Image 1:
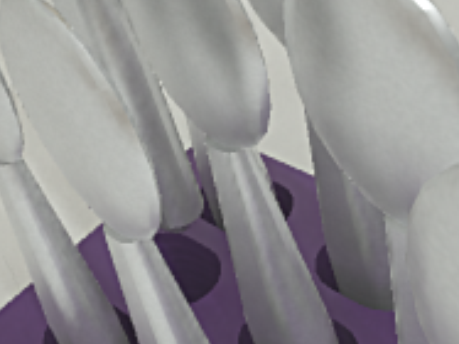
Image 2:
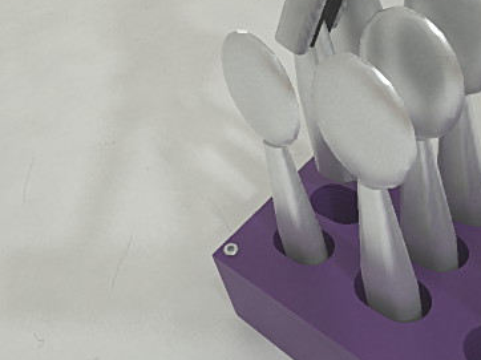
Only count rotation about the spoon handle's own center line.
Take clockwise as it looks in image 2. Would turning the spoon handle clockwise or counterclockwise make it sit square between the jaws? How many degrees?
clockwise, 7 degrees

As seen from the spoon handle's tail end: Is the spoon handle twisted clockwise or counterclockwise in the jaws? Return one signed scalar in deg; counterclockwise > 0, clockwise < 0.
7

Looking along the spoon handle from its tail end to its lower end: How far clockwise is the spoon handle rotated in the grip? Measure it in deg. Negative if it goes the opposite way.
-7

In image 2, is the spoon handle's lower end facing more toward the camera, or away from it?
away
